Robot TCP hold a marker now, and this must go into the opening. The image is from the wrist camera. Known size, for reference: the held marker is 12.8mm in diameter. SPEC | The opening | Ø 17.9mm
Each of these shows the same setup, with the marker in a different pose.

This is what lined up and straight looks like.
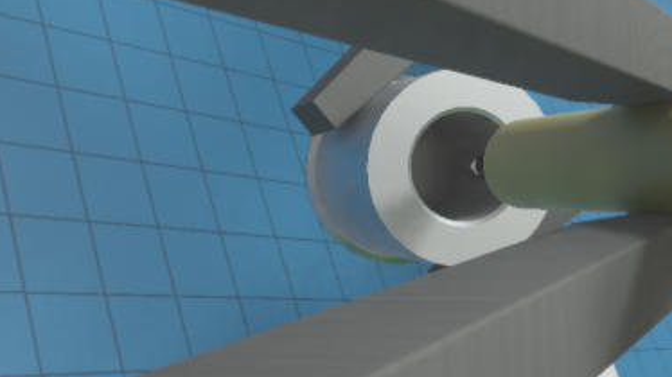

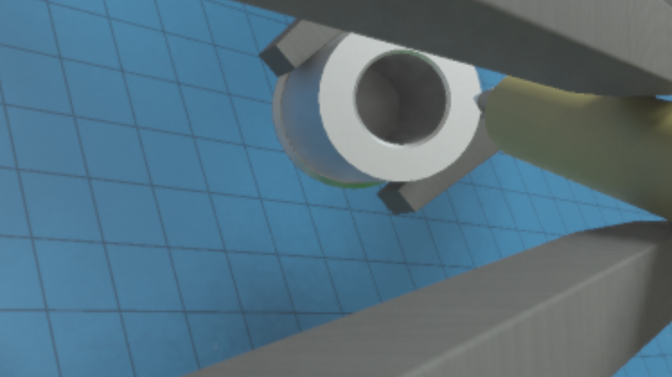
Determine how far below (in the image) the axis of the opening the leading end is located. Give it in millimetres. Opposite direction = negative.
2.5

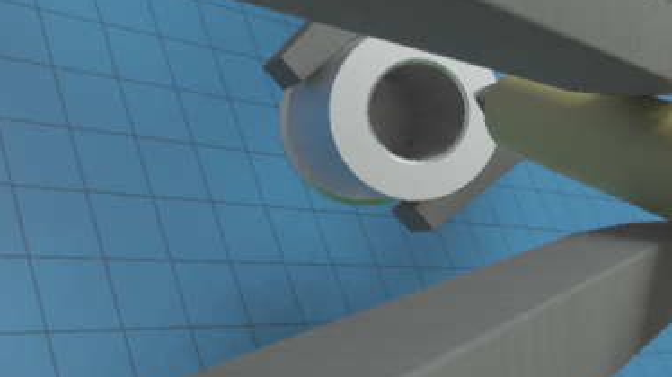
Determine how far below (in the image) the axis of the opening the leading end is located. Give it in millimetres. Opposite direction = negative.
-1.1

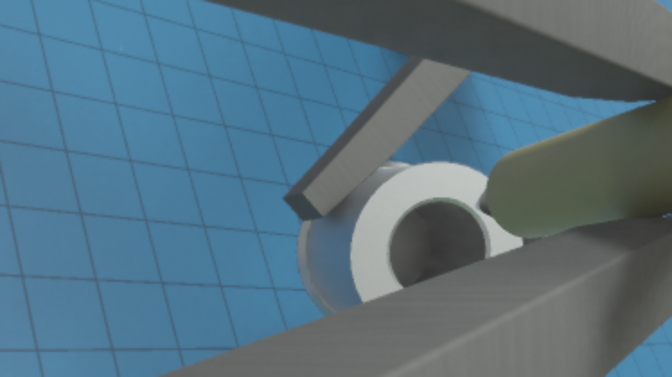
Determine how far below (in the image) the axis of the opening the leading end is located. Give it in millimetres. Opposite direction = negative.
-7.7

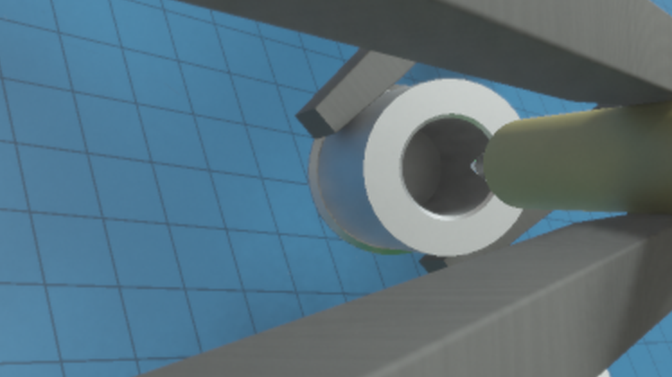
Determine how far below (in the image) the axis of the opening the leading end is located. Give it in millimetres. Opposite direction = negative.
0.0

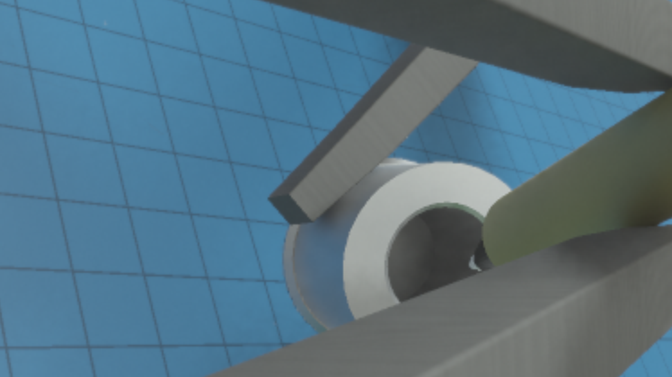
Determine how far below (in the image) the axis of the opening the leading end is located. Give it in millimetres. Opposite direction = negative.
-0.6

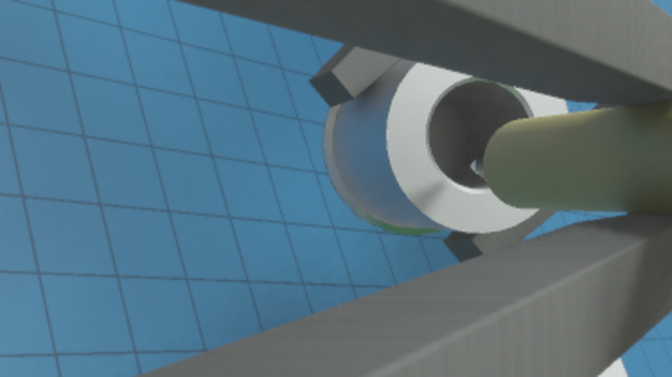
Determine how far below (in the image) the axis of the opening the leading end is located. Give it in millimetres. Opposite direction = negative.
4.9
